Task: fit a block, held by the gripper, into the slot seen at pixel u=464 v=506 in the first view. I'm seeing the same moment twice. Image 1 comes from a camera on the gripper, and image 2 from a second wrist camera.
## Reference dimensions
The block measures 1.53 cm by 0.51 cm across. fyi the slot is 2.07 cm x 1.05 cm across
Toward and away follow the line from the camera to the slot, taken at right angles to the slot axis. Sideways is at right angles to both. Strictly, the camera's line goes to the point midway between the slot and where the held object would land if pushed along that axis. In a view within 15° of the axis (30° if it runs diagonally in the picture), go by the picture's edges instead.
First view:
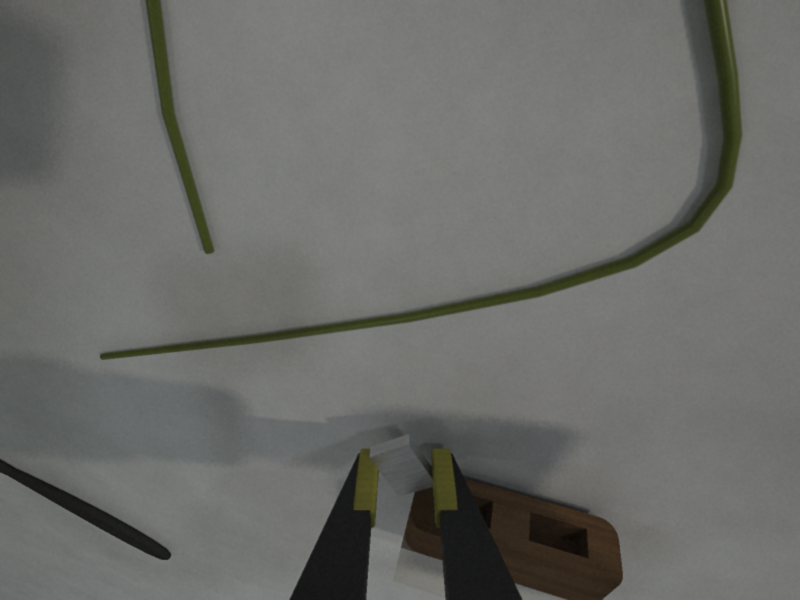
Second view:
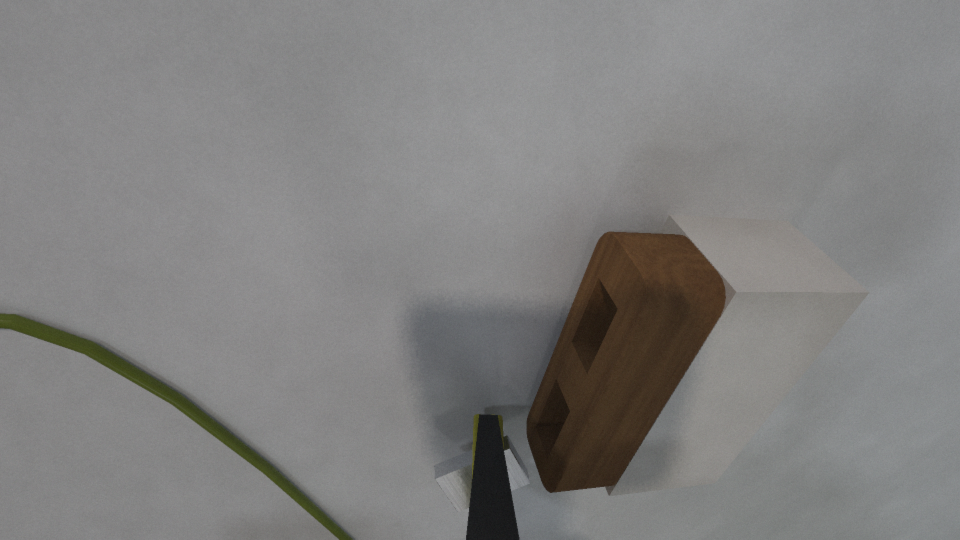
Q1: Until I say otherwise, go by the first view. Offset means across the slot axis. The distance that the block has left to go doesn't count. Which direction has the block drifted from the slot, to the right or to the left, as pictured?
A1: It has drifted to the left.
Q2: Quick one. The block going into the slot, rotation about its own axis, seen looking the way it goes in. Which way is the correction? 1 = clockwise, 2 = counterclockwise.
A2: 1
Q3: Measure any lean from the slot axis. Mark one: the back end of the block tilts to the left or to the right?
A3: left
